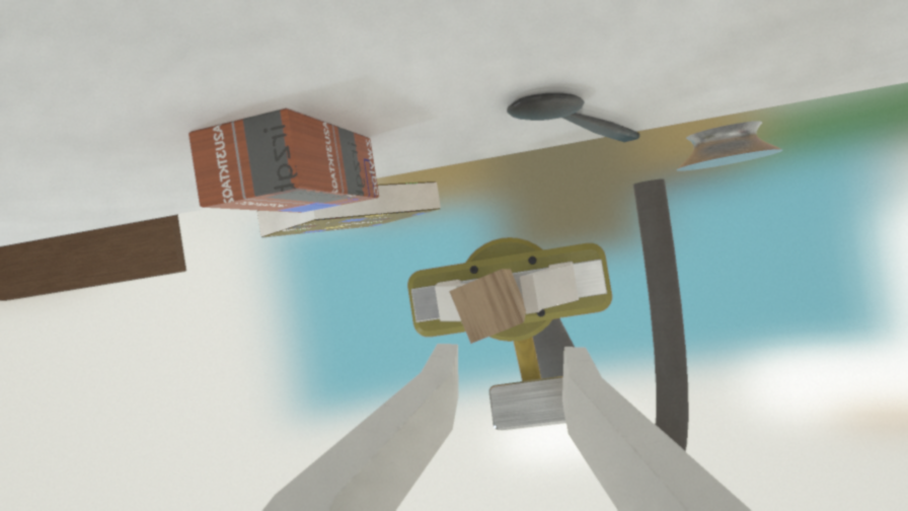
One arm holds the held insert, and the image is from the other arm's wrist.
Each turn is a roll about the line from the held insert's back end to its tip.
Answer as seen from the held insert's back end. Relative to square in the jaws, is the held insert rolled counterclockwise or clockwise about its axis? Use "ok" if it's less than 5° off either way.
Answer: clockwise
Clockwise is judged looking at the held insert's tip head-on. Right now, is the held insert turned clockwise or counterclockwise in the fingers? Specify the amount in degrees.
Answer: 14° counterclockwise
